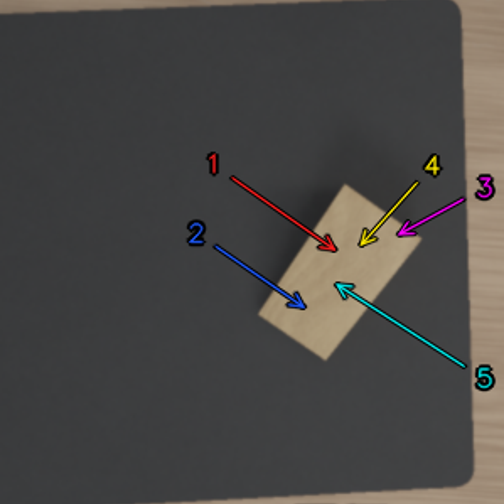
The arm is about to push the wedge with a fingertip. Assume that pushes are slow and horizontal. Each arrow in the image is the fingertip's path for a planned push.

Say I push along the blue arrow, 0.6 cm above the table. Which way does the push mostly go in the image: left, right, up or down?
right

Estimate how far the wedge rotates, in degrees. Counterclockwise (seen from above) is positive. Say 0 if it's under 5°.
33
